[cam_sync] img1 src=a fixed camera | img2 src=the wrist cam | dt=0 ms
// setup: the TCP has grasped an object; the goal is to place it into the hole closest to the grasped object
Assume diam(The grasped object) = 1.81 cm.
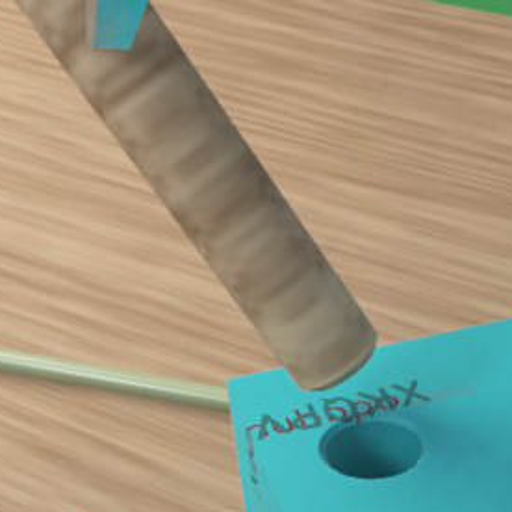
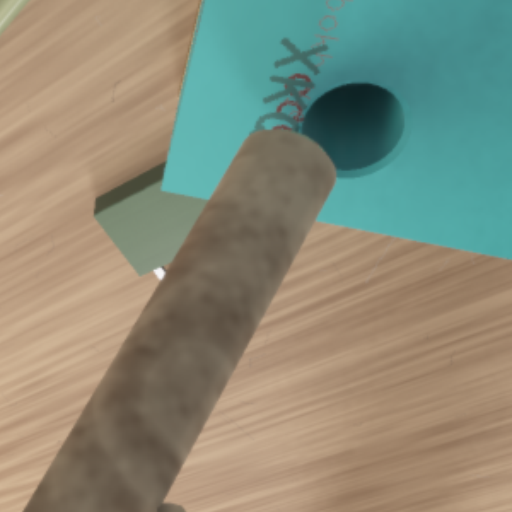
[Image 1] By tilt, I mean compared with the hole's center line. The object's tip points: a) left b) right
b
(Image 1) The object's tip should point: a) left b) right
a
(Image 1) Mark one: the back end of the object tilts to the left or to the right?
left
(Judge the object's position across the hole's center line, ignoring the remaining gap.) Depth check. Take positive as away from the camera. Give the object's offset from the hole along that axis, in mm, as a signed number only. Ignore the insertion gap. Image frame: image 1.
+10.1
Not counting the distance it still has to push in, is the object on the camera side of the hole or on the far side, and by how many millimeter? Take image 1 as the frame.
On the far side, 10.1 mm.
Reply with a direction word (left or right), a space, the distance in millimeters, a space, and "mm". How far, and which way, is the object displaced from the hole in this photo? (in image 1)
left 4.8 mm
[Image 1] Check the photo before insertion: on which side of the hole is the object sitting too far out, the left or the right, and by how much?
The left, 4.8 mm
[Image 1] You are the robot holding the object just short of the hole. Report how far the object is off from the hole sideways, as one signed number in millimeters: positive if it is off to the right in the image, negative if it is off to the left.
-4.8 mm
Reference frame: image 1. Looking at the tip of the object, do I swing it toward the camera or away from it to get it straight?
Away
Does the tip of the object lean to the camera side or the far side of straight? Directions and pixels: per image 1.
It leans to the camera side, by 11.2°.
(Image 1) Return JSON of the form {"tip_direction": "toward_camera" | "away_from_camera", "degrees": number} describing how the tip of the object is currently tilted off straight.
{"tip_direction": "toward_camera", "degrees": 11.2}
